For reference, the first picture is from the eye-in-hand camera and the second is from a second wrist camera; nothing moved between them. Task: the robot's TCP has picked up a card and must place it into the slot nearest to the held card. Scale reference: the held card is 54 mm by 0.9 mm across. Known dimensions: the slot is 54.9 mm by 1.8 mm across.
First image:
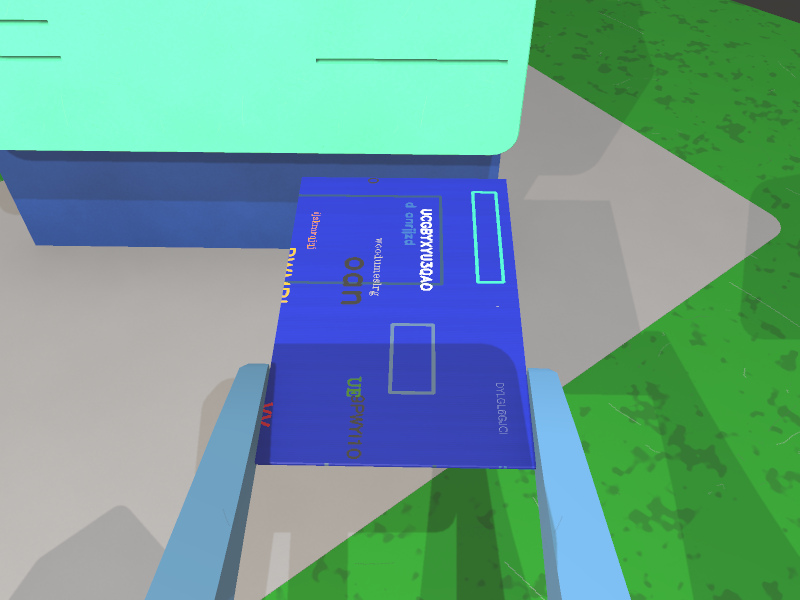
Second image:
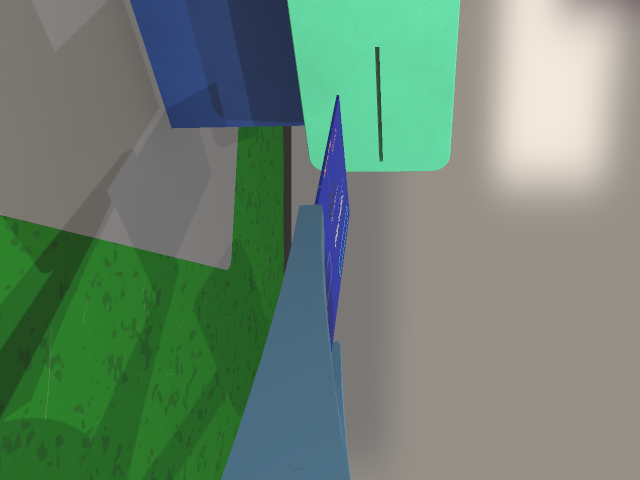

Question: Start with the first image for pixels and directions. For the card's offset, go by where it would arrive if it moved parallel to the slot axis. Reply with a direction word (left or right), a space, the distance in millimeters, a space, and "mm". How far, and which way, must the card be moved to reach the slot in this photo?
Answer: right 1.1 mm
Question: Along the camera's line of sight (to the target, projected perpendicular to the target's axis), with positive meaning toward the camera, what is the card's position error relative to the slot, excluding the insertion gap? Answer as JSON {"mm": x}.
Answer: {"mm": -11.5}
